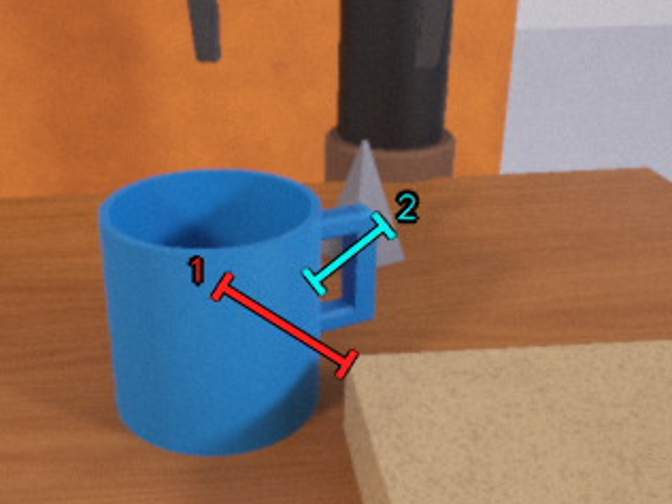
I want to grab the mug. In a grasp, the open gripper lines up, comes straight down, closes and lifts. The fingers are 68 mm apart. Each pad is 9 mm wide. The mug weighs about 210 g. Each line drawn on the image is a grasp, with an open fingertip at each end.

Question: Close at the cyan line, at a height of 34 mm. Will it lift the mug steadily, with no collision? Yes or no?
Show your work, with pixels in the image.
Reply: Open fingertips: (314, 281) and (383, 225)
Way in: a finger hits the mug at (315, 212).
Answer: No
